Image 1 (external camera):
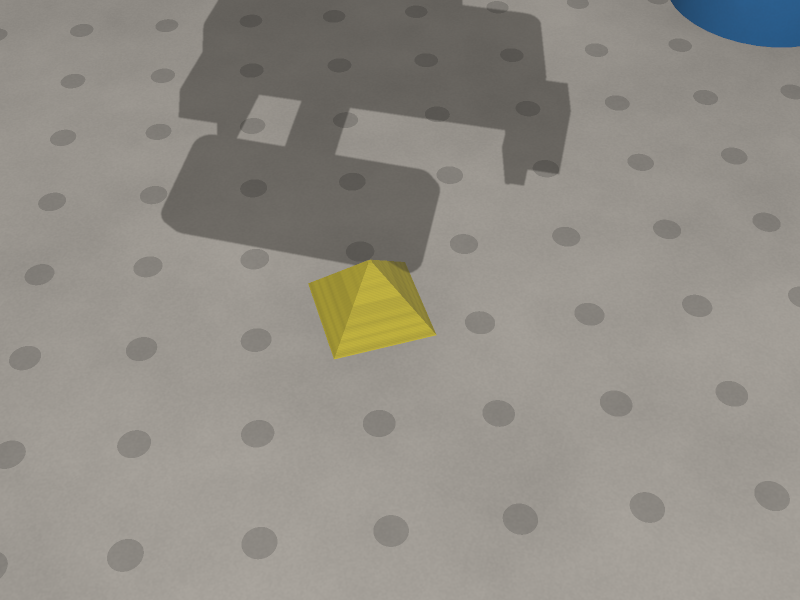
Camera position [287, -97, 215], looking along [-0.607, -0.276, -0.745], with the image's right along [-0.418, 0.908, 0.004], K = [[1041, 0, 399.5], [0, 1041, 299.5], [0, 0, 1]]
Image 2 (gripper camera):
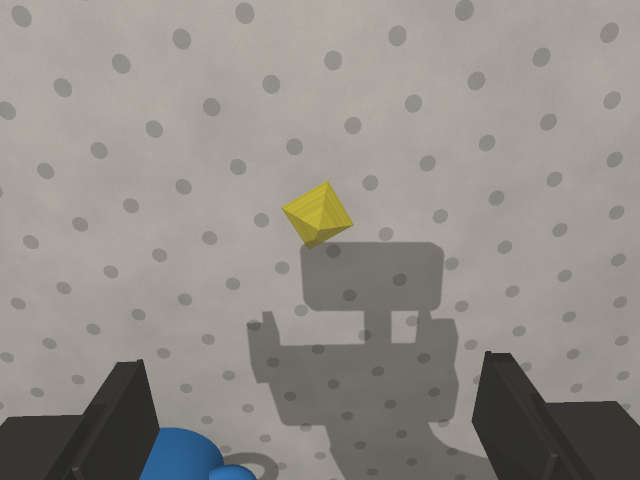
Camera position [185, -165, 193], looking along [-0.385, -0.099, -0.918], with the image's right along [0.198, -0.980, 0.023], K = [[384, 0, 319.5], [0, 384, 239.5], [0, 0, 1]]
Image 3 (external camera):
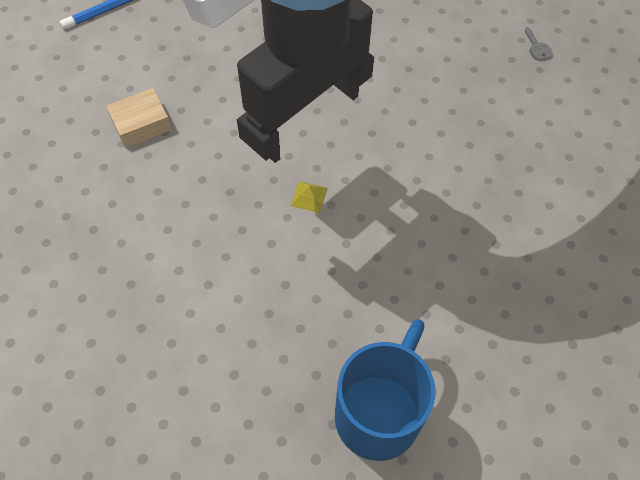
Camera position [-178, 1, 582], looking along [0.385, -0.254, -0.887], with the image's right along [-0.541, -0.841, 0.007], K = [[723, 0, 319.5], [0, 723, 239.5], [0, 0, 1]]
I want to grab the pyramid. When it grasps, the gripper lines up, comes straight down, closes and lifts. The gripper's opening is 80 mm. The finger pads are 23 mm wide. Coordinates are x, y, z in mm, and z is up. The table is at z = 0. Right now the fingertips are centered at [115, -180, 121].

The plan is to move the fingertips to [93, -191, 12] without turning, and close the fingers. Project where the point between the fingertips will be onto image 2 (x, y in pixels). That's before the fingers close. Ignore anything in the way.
[324, 269]

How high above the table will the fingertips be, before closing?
12 mm

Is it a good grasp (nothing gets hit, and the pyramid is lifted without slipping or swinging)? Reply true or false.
false
